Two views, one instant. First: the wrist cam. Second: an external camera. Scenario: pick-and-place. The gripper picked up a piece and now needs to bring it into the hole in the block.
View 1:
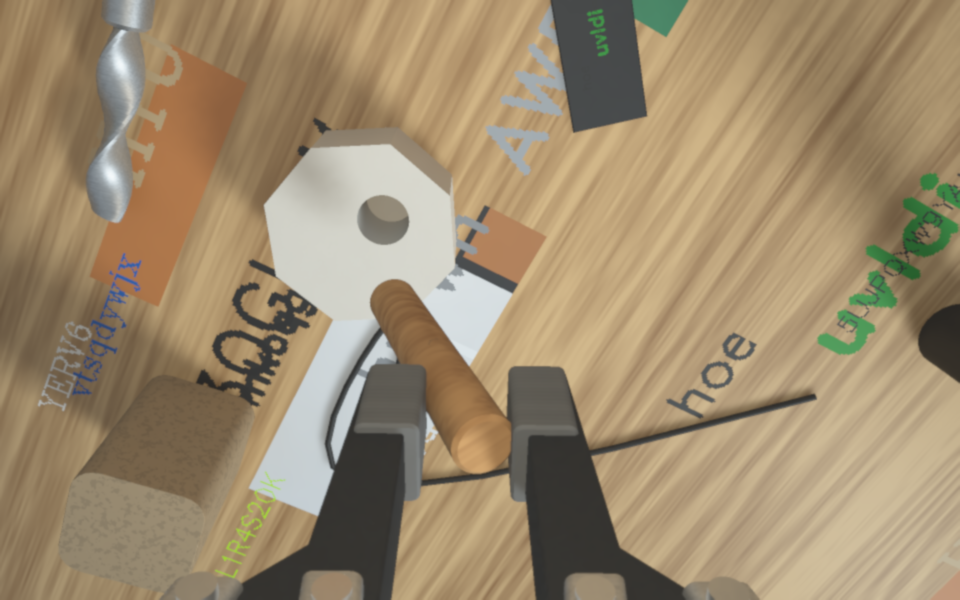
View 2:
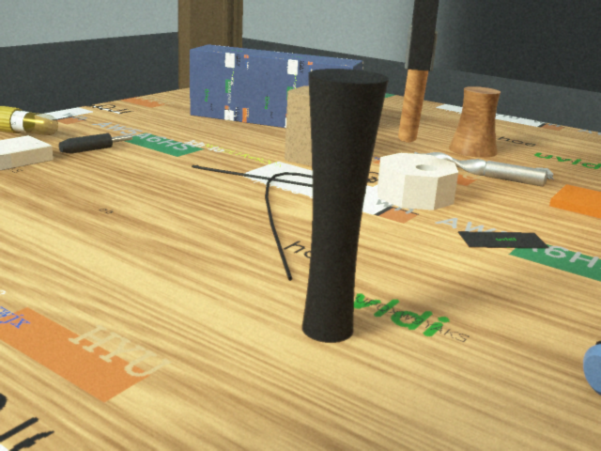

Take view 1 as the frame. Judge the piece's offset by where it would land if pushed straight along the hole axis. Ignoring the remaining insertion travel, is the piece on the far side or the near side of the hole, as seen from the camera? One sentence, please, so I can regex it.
It is on the far side.
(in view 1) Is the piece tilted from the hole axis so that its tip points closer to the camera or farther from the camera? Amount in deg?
7° farther
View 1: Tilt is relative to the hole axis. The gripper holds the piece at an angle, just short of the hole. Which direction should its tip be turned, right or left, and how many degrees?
Right, 17 degrees
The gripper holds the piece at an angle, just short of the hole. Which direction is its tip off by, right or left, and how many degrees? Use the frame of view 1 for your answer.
Left, 17 degrees
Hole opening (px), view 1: (383, 220)
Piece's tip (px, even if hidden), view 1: (392, 299)
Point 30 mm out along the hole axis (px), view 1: (368, 263)
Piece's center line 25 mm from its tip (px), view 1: (419, 342)
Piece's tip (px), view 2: (407, 137)
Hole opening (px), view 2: (426, 167)
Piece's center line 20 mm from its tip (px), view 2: (411, 109)
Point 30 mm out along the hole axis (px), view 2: (432, 120)
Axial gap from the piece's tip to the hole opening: 18.7 mm
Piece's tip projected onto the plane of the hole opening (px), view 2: (403, 167)
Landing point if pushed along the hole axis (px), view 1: (399, 270)
